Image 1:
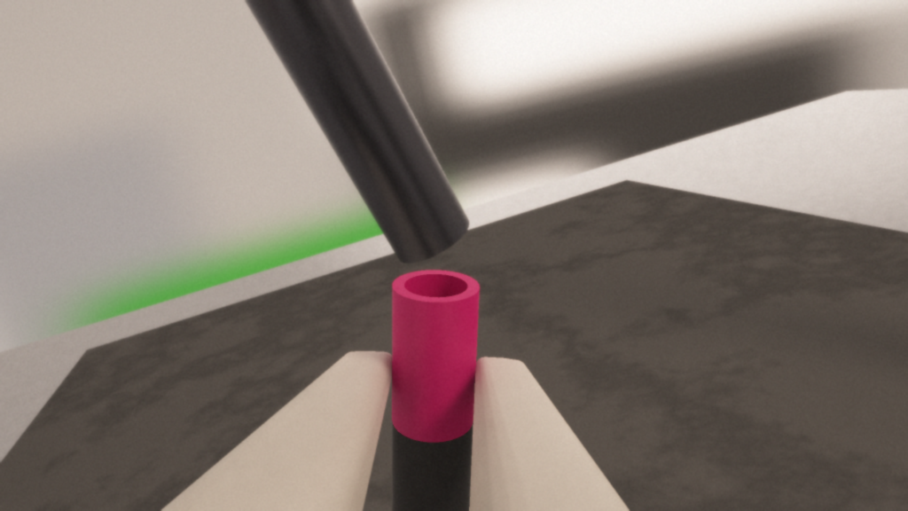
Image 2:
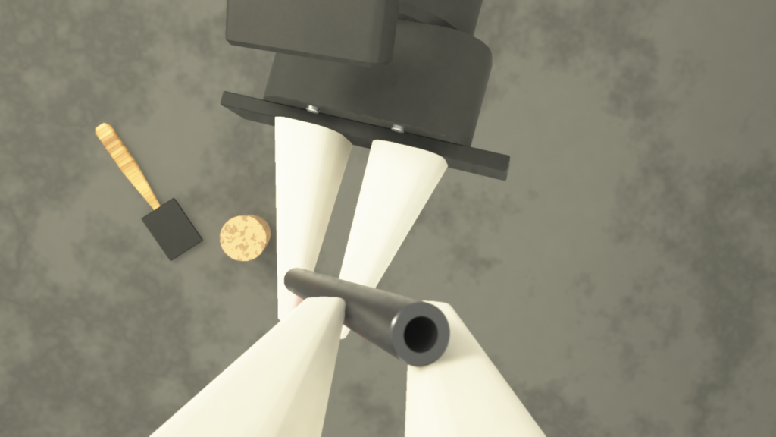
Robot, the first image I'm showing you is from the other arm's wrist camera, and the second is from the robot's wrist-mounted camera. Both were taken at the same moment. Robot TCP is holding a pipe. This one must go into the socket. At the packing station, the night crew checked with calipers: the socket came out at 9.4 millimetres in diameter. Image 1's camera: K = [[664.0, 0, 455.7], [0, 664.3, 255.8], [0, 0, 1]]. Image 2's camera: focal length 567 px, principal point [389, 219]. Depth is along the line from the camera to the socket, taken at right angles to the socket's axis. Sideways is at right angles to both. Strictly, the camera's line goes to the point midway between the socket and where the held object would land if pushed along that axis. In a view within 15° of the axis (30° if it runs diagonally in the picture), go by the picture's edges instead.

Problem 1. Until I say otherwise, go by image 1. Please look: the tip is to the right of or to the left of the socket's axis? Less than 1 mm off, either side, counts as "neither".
neither
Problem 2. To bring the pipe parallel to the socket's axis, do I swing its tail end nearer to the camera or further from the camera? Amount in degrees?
further, 7°
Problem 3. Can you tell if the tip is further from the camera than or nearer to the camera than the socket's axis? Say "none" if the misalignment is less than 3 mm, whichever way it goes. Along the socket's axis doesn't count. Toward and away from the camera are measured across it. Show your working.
Image 1: tip at [433, 239], socket at [436, 285]
Image 2: tip at [296, 280], socket at [298, 333]
Let g be the gap along the axis, d the offset away from image 1's camera, and s the offset to the right in image 1
s ≈ -0.5 mm
In image 1 it looks 5.1 mm out along the axis: 0.93 g + 0.37 d = 5.1
In image 2 it looks -17.1 mm across the axis (down is positive): 0.8 d - 0.6 s = -17.1
Solving: g = 14.1 mm, d = -21.8 mm
Answer: nearer
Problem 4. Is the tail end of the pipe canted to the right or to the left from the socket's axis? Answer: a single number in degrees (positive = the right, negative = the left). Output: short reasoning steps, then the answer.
Tip at [433, 239]
20 mm back along its center line: [340, 73]
If it were straight, that would be at [437, 48]
The difference has a component of 95.5 px to the left
At about 10.12 px/mm, that's 95.5 / 10.12 = 9.4 mm
Its tail end leans asin(9.4 / 20) = 28° that way, so its tip points to the right
Answer: -28
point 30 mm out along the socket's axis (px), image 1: [441, 75]
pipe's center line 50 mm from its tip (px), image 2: [321, 291]
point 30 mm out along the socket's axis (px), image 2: [264, 349]
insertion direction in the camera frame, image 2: [0.21, 0.02, 0.98]
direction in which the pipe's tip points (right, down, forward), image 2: [-0.29, 0.04, 0.96]
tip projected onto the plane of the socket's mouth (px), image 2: [310, 277]
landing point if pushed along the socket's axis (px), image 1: [430, 352]
